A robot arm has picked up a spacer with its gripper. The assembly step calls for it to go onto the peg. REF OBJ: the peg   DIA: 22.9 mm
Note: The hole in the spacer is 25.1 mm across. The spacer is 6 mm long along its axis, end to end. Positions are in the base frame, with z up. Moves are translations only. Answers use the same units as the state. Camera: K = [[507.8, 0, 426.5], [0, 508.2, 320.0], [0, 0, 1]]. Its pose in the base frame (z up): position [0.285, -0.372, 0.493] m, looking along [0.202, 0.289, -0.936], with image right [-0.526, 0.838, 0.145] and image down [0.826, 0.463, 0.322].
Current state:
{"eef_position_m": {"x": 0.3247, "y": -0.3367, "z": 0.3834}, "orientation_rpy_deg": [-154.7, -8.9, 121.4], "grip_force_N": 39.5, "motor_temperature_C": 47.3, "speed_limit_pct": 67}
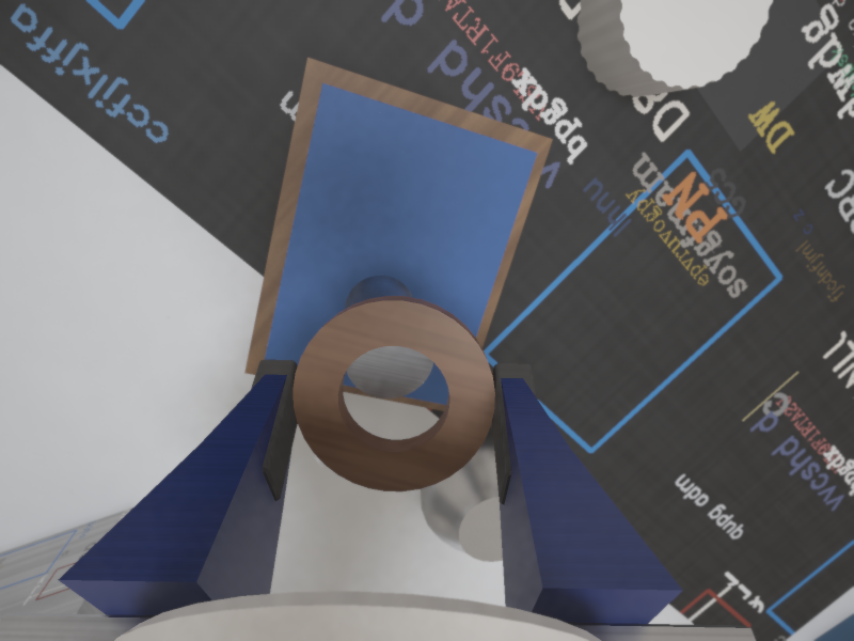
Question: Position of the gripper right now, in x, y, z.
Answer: {"x": 0.3247, "y": -0.3367, "z": 0.3834}
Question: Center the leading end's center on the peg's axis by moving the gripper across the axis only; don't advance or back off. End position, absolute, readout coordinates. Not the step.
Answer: {"x": 0.3217, "y": -0.3392, "z": 0.3834}
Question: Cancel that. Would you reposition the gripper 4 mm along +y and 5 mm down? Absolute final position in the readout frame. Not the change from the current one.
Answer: {"x": 0.3247, "y": -0.3327, "z": 0.3784}
